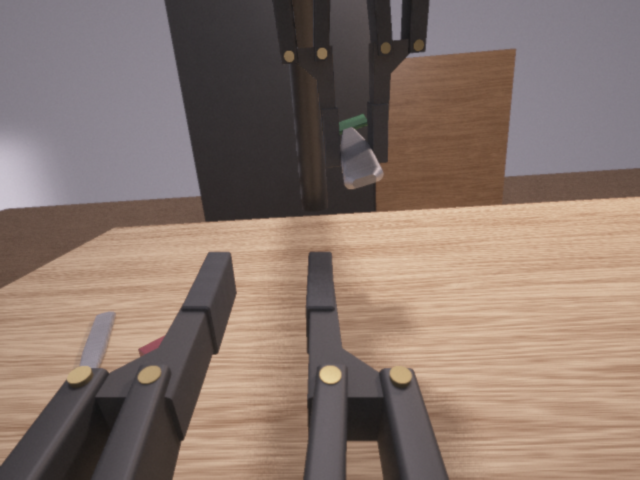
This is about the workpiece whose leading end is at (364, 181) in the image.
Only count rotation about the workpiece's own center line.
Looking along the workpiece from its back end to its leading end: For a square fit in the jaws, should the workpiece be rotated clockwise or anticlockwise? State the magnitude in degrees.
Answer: Anticlockwise, 14°
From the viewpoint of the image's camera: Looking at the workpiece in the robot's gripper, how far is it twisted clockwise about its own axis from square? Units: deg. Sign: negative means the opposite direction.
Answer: -14
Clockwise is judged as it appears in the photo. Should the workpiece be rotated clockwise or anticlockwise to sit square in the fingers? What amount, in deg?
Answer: Clockwise, 14°
